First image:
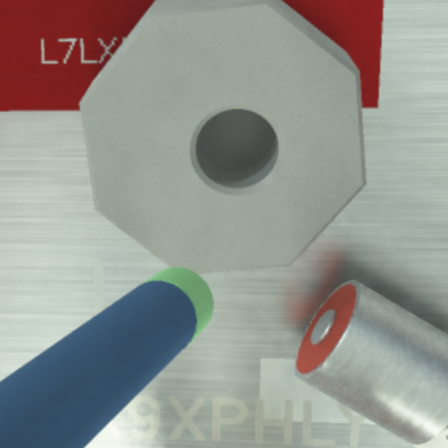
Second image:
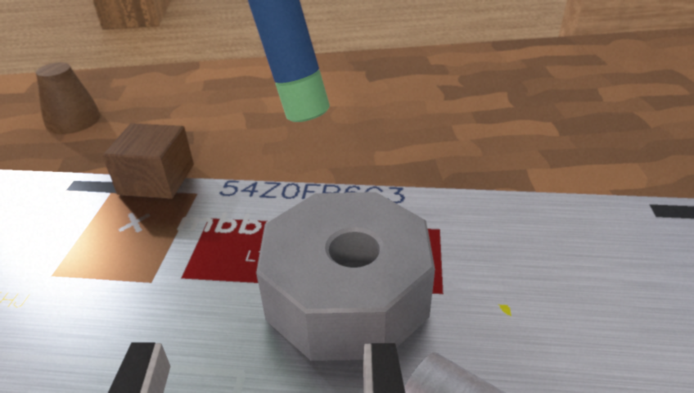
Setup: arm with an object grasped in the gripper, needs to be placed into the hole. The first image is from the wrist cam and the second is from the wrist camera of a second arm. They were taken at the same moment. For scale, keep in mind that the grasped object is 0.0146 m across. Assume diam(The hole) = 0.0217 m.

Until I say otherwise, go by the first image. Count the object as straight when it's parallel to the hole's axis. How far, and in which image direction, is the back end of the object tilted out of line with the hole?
14.4° to the left
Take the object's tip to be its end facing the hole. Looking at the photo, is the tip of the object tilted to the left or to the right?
To the right.
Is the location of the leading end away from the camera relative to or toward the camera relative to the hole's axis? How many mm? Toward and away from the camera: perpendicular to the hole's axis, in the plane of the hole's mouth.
away, 13.0 mm
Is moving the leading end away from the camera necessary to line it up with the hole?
no
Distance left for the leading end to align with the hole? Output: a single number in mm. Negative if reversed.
-11.9
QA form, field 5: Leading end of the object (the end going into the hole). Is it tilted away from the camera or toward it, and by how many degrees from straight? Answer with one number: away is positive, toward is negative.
8.7°
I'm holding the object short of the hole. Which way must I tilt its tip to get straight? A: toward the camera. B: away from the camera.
A
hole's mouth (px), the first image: (237, 150)
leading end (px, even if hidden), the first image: (179, 301)
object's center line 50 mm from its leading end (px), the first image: (89, 376)
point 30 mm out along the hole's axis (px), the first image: (238, 183)
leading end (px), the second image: (309, 114)
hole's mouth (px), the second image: (354, 246)
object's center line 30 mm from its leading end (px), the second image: (280, 21)
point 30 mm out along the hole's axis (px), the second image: (352, 190)
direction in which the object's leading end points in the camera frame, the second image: [0.25, 0.85, 0.45]
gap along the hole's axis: 70.6 mm
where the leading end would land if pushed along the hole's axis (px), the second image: (321, 266)
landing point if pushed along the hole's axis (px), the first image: (190, 196)
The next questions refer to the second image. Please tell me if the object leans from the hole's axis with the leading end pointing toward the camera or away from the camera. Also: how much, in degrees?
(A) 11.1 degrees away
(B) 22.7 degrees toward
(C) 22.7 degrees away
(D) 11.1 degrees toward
D
